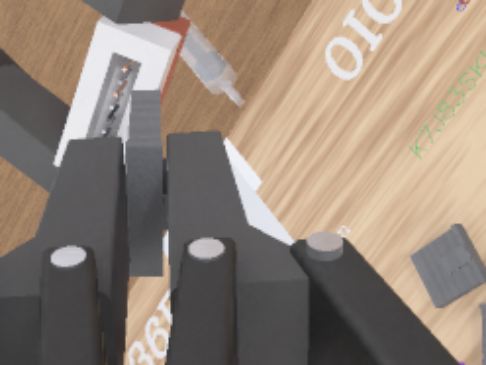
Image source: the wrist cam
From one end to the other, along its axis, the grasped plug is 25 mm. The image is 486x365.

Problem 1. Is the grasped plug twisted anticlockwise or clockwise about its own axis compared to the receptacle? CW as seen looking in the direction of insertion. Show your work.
Across its leading end, its midline runs from (132, 146) to (161, 146)
Matched to the receptacle, that would run from (133, 142) to (160, 150)
So it's rolled about 19° anticlockwise
Final answer: Anticlockwise
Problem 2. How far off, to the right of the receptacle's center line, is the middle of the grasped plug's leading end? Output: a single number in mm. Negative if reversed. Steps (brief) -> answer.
Leading end at (147, 146), receptacle at (109, 110)
Gap along the axis ≈ 11.9 mm
Pushed straight in, it lands at (160, 123)
Its miss has a component of 50.1 px to the right
Scale that way ≈ 4.7 px/mm
Offset = 50.1 / 4.7 = 10.7 mm
Final answer: +10.7
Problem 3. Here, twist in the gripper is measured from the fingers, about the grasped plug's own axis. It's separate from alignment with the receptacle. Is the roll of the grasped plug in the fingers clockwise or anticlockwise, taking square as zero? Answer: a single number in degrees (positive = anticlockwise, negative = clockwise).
-3
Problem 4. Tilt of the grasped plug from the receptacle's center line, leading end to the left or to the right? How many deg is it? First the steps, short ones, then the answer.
Leading end at (147, 146)
20 mm back along its center line: (145, 198)
If it were straight, that would be at (121, 191)
The difference has a component of 24.0 px to the right
At about 5.63 px/mm, that's 24.0 / 5.63 = 4.3 mm
Its back end leans asin(4.3 / 20) = 12° that way, so its leading end points to the left
Final answer: 12° left
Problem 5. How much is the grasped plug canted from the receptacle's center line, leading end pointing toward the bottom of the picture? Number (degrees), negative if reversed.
-3
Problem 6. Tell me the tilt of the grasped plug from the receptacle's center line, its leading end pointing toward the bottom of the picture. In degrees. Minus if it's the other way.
-3
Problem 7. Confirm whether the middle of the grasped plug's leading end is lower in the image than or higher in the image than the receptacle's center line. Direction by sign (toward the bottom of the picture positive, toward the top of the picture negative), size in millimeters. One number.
+2.2
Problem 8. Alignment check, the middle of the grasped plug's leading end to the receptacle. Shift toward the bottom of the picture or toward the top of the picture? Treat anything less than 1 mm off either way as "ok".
Up
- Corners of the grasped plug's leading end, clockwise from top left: (131, 89), (160, 89), (161, 199), (134, 199)
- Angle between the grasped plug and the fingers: 0°
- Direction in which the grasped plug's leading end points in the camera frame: [-0.02, -0.44, 0.90]
